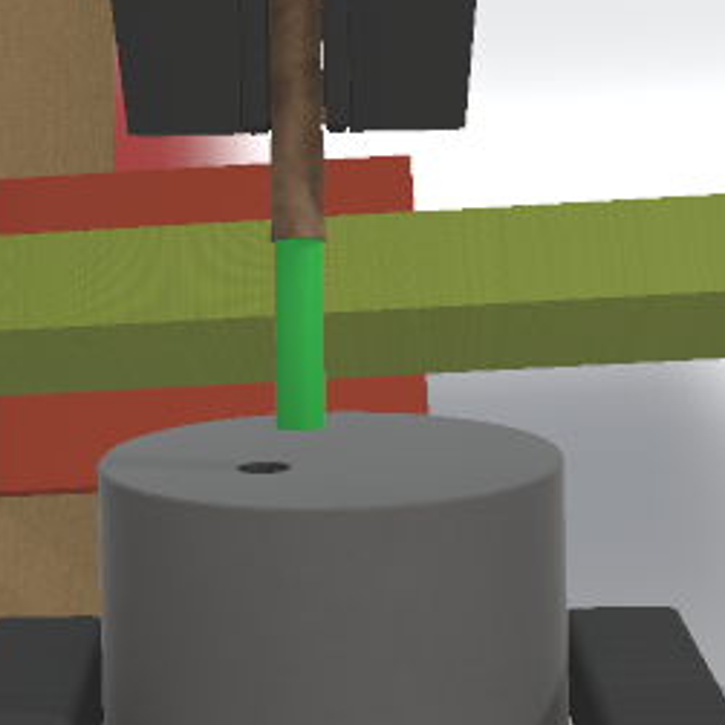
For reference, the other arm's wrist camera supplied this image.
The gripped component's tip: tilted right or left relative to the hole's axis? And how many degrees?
left, 1°

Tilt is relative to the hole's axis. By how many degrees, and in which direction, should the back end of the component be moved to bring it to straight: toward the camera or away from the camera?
8°, toward the camera

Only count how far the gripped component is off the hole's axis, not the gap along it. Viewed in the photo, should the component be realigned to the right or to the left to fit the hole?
Left

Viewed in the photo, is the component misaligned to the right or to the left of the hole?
Right
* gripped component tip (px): (300, 428)
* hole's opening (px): (264, 467)
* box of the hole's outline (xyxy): [238, 462, 289, 473]
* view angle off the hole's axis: 78°
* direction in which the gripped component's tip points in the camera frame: [0.01, 0.99, -0.11]
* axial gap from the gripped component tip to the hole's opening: 3.1 mm
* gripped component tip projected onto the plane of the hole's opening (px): (301, 468)
